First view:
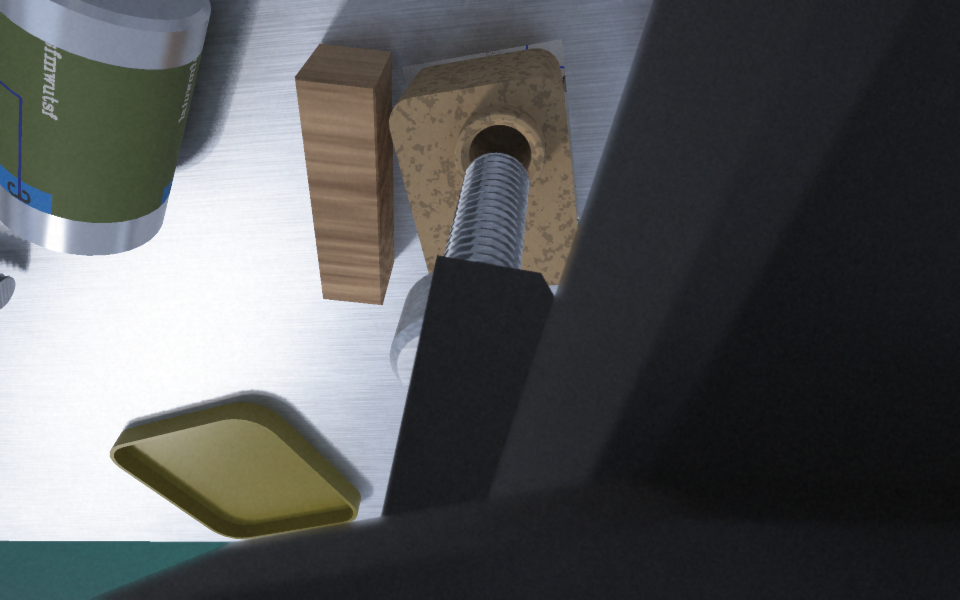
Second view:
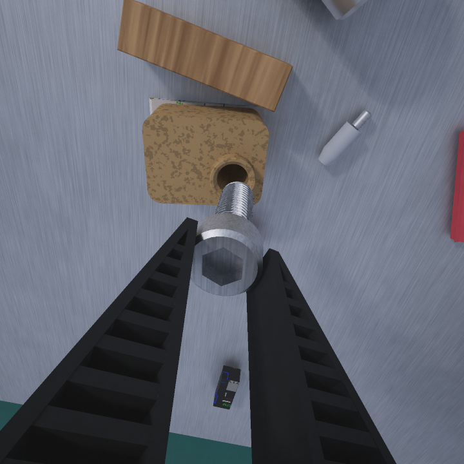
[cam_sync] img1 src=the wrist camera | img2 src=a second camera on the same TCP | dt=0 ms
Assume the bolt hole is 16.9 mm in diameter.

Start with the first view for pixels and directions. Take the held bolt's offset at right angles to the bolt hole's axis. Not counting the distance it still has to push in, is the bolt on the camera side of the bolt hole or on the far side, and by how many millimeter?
On the camera side, 1.6 mm.

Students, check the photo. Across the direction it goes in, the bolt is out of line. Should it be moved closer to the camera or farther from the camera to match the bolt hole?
Farther

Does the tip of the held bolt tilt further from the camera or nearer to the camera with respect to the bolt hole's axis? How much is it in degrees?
nearer, 8°

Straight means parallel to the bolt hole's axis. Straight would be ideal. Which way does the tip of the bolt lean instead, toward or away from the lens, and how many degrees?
Toward the lens, 8°

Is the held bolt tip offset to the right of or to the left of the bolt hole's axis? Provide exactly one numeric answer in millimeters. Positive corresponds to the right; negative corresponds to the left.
+0.1
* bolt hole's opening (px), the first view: (499, 158)
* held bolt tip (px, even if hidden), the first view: (496, 180)
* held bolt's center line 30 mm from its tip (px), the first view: (482, 259)
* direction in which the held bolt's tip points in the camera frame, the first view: [0.11, -0.67, 0.73]
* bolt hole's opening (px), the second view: (232, 180)
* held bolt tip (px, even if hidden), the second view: (237, 196)
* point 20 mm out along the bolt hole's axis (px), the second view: (234, 196)
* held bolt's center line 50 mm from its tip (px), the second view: (225, 250)
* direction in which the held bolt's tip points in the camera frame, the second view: [0.10, -0.46, 0.88]
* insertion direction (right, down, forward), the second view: [-0.03, -0.52, 0.86]
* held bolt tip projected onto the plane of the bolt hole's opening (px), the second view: (235, 181)
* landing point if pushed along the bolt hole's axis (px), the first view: (501, 152)

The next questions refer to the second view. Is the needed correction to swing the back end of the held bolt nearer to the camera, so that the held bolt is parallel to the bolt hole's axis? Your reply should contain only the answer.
no
